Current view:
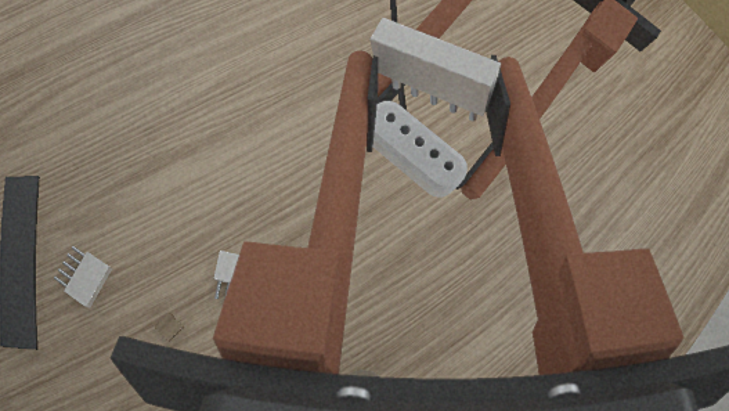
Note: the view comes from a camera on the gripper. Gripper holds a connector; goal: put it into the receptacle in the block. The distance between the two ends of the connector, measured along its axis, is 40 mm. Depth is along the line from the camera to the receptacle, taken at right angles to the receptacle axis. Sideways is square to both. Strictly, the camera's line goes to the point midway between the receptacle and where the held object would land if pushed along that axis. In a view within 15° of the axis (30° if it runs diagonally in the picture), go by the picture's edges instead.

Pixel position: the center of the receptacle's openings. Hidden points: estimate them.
(419, 141)
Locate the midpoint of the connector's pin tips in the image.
(434, 101)
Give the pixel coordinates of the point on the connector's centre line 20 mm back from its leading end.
(434, 78)
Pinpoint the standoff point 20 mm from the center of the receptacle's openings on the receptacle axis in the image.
(424, 129)
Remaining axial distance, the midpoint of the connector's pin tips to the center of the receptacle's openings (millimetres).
Unclear from nearly end-on: about 9 to 31 mm. A look from the side would help.
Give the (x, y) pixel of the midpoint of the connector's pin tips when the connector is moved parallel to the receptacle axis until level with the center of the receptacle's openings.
(427, 118)
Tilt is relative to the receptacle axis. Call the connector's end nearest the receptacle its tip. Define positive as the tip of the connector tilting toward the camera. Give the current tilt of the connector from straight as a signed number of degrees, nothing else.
2
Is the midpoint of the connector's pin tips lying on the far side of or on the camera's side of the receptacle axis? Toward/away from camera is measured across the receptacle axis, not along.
Far side
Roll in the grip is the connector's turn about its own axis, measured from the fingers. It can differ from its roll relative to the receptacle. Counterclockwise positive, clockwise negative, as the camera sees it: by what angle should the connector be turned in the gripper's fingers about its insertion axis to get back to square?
24°
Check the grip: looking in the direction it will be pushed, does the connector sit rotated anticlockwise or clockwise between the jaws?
It sits rotated clockwise between the jaws.
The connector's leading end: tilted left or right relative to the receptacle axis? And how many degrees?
8° right
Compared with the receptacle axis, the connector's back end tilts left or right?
Left
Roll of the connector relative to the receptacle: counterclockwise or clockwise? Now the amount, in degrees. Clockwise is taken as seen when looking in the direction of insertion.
14° counterclockwise
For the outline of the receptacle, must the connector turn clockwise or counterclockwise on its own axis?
Clockwise
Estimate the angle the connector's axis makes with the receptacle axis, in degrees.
8
